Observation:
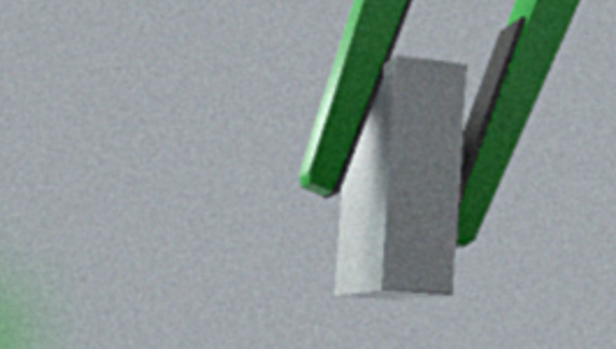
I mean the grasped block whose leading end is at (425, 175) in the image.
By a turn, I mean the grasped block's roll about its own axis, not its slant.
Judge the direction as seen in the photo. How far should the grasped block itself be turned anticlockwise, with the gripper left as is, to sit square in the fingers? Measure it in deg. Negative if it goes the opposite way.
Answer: -17
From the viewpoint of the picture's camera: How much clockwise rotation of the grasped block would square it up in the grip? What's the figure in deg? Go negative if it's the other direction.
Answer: 17
